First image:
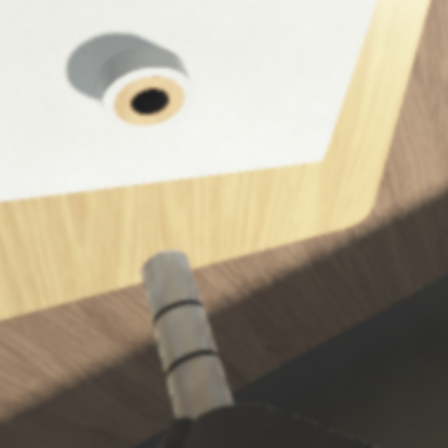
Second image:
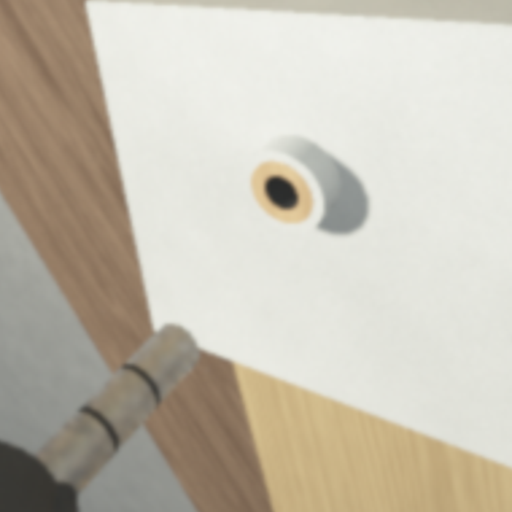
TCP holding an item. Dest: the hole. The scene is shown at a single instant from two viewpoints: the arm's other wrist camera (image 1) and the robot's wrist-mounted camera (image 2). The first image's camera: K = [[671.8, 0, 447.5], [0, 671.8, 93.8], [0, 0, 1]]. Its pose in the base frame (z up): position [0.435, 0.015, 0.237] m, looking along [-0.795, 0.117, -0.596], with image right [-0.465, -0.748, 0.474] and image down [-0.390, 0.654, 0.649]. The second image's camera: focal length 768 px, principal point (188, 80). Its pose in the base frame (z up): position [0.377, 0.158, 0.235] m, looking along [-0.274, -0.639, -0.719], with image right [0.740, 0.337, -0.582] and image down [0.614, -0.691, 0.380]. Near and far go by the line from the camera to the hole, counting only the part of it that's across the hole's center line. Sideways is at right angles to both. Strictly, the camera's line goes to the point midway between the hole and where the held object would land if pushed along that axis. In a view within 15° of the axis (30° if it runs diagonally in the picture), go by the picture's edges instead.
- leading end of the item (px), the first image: (163, 260)
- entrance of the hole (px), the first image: (150, 101)
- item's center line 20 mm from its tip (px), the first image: (199, 389)
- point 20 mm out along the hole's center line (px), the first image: (176, 183)
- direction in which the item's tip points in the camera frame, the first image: [-0.47, -0.65, 0.60]
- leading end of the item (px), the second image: (183, 339)
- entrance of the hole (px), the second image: (281, 192)
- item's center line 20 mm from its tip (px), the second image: (77, 451)
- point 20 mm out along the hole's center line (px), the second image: (213, 258)
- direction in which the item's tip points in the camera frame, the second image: [0.58, -0.38, 0.72]
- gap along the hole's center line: 34.9 mm
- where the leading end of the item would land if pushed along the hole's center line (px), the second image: (310, 205)
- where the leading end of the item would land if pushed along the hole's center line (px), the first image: (118, 98)
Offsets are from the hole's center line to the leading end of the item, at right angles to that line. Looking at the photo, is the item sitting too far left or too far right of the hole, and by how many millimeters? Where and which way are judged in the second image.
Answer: Too far right, 4.7 mm
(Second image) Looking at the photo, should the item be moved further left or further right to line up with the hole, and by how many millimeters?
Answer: Further left, 4.7 mm
